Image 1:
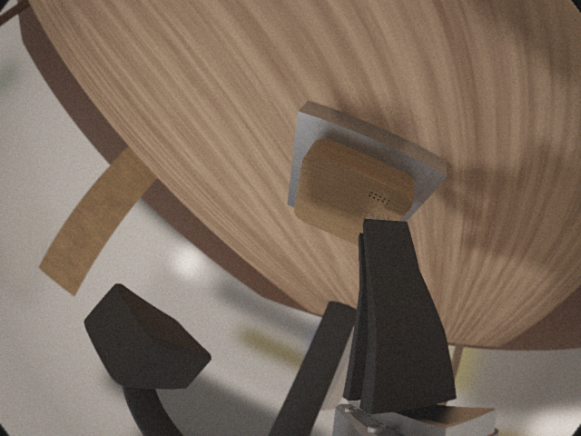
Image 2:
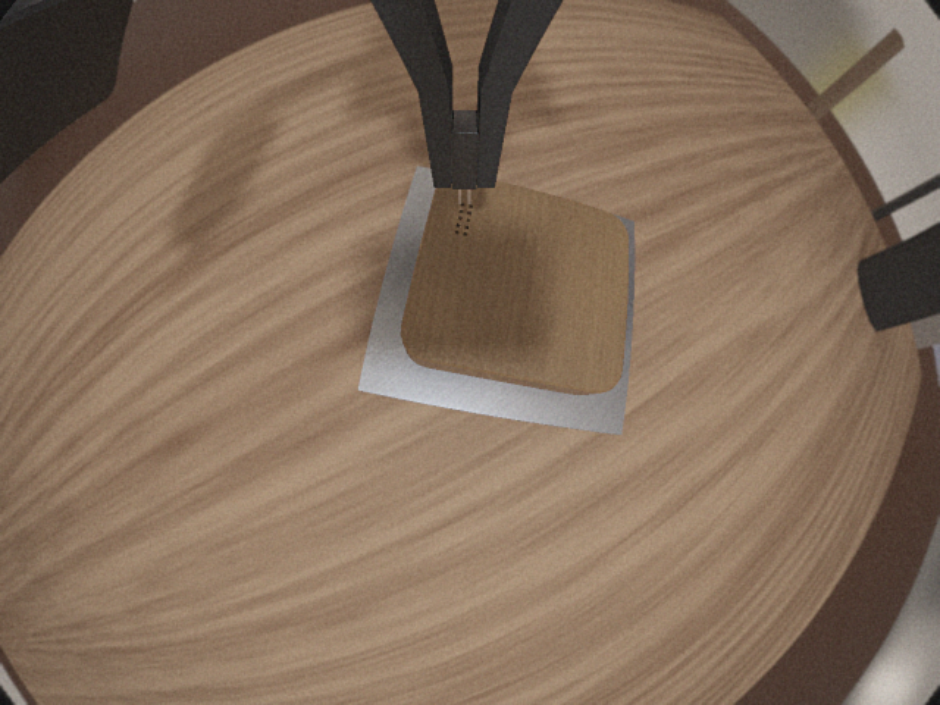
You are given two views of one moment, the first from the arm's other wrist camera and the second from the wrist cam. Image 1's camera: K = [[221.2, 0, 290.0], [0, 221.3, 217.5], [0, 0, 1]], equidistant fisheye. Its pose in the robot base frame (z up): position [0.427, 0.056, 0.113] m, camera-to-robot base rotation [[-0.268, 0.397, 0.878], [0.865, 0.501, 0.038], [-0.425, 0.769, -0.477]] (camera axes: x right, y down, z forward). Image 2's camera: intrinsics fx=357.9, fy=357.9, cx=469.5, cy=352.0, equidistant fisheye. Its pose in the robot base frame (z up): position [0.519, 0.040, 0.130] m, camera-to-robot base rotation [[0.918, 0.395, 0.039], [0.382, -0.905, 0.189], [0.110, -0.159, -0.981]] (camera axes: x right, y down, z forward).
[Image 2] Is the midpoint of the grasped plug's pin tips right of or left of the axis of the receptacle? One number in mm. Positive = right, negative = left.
-1.3
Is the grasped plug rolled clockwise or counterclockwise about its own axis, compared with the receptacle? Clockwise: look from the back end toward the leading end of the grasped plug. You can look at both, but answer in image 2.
Counterclockwise
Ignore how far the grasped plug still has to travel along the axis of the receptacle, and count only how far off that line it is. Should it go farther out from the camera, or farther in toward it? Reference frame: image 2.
Farther in toward the camera, 1.6 mm.
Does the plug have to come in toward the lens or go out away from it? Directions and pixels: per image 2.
in
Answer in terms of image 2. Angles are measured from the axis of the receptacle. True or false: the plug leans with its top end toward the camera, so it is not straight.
False
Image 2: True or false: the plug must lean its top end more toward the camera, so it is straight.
True
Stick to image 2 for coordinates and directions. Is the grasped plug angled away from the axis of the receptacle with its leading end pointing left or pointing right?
Right
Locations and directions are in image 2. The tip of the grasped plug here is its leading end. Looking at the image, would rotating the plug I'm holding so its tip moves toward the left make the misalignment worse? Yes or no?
No
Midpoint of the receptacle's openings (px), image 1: [379, 198]
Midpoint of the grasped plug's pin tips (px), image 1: [378, 215]
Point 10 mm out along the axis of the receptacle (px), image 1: [375, 213]
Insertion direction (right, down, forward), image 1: [0.42, -0.77, 0.48]
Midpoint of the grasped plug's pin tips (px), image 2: [464, 192]
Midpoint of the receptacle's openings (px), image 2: [464, 218]
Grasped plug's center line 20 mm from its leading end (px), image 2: [464, 128]
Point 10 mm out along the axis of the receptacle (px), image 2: [467, 201]
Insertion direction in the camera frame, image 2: [-0.11, 0.16, 0.98]
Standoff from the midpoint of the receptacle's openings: 11.9 mm
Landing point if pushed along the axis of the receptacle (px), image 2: [460, 213]
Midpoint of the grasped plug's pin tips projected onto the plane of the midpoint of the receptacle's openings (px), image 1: [382, 198]
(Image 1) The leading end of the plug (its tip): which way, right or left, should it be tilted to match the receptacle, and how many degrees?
Right, 19.0°
